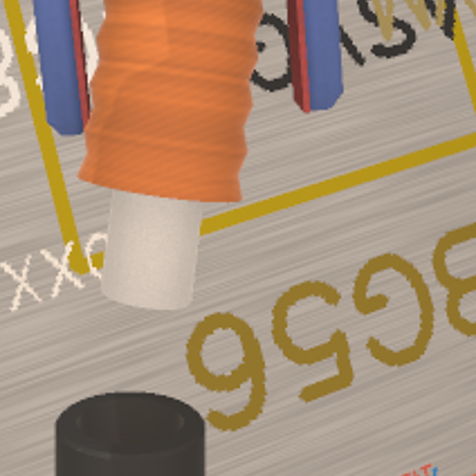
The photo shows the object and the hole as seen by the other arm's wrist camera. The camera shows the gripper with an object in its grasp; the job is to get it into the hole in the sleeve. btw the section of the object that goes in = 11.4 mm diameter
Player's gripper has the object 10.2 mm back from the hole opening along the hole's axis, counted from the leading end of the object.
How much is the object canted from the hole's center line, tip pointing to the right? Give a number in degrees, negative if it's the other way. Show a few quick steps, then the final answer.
Tip at (145, 296)
30 mm back along its center line: (175, 56)
If it were straight, that would be at (144, 54)
The difference has a component of 31.0 px to the right
At about 7.82 px/mm, that's 31.0 / 7.82 = 4.0 mm
Its tail end leans asin(4.0 / 30) = 8° that way, so its tip points to the left
Final answer: -8
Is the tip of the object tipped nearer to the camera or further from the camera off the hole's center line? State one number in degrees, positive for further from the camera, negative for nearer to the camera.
-2
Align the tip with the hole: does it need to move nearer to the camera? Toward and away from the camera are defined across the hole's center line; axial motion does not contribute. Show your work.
Tip at (145, 296), hole at (130, 420)
Gap along the axis ≈ 10.2 mm
Pushed straight in, it lands at (145, 382)
Its miss has a component of 37.6 px further from the camera
Scale that way ≈ 3.54 px/mm
Offset = 37.6 / 3.54 = 10.6 mm
Final answer: Yes
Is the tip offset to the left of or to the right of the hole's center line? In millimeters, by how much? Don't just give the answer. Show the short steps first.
Tip at (145, 296), hole at (130, 420)
Gap along the axis ≈ 10.2 mm
Pushed straight in, it lands at (145, 382)
Its miss has a component of 15.2 px to the right
Scale that way ≈ 8.59 px/mm
Offset = 15.2 / 8.59 = 1.8 mm
Final answer: Right, 1.8 mm
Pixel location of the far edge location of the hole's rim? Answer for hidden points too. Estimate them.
(130, 398)
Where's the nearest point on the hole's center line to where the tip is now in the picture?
(130, 324)
